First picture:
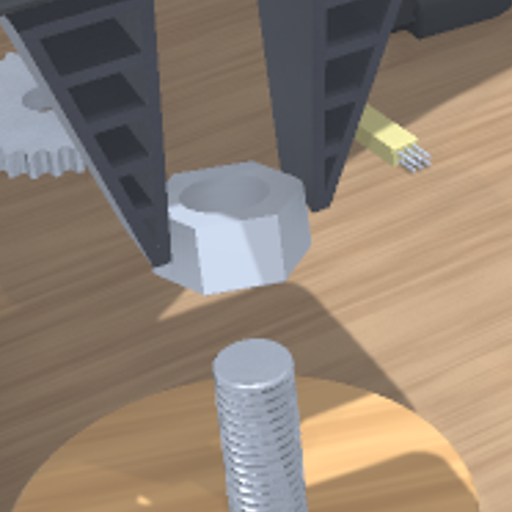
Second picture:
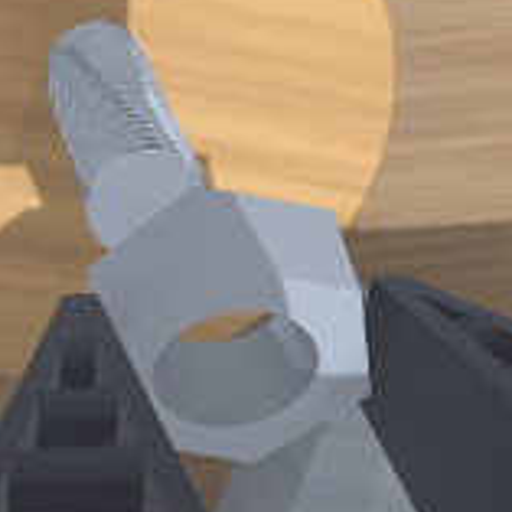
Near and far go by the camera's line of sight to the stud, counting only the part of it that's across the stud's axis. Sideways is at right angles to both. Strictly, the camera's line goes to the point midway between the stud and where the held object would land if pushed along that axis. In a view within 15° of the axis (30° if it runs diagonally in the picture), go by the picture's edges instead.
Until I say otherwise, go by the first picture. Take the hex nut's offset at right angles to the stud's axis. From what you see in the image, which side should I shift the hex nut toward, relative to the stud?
The right
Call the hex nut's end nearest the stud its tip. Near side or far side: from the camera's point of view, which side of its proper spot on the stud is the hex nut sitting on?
Near side
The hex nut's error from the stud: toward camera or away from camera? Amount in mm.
Toward camera, 4 mm.
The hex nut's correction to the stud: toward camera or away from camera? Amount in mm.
Away from camera, 4 mm.
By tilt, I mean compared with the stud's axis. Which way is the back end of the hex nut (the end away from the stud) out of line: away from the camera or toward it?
Away from the camera
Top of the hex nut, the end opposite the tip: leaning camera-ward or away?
Away
